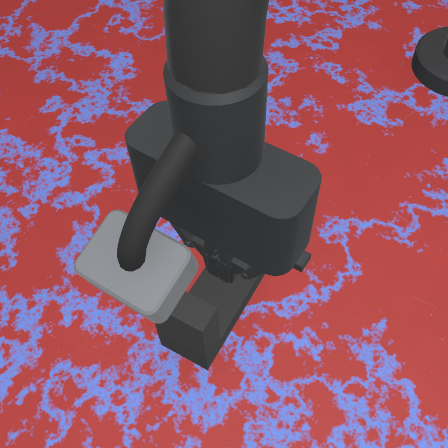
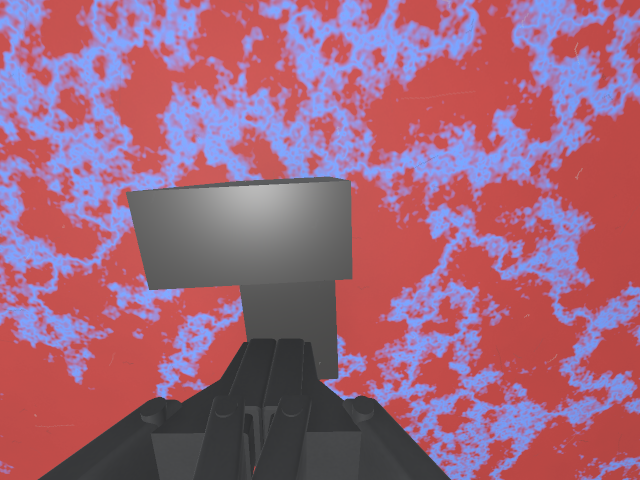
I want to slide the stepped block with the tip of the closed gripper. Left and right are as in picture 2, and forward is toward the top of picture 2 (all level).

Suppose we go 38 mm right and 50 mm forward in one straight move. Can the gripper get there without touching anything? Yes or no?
No
